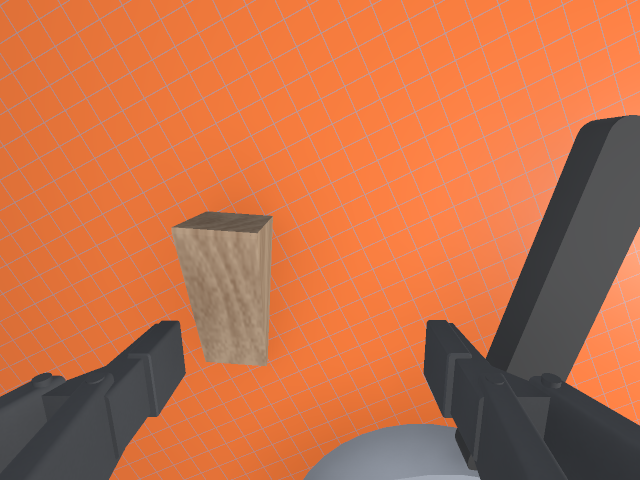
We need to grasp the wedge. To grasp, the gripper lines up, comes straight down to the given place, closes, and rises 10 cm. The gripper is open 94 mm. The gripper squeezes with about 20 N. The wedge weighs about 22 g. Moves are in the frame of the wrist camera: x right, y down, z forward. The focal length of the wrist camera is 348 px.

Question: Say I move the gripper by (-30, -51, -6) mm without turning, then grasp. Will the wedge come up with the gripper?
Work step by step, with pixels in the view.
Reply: Open fingertips: (98, 217) and (349, 215)
Their height above the table: 17 mm
Way in: clear.
The fingers overlap it by 17 mm from their tips.
Width at the pads: 28 mm
Once gripped, the pads press on it head-on.
Weight: about 22 g
Center of mass: (231, 279), 23 mm horizontally from the middle of where it's gripped
The pads can hold that.
Answer: Yes.
